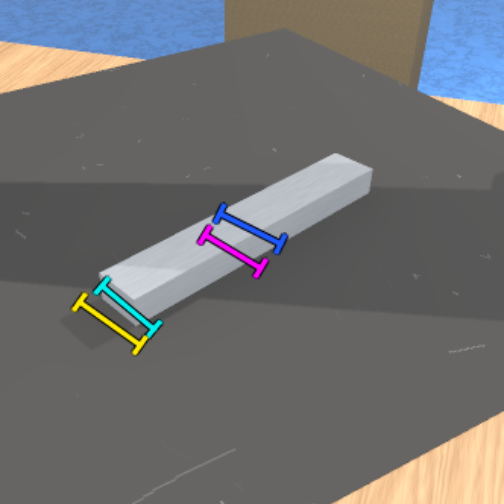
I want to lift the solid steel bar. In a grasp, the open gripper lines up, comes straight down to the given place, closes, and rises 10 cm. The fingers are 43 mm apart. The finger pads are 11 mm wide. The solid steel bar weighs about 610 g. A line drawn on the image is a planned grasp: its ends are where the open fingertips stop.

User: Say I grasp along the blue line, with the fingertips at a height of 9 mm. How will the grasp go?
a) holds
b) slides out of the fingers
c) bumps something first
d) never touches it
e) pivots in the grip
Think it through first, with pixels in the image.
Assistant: Open fingertips: (219, 213) and (280, 243)
Way in: clear.
The fingers overlap it by 7 mm from their tips.
Width at the pads: 27 mm
Once gripped, the pads press on it head-on.
Weight: about 610 g
Center of mass: (248, 228), 1 mm horizontally from the middle of where it's gripped
The pads can hold that.
Answer: a
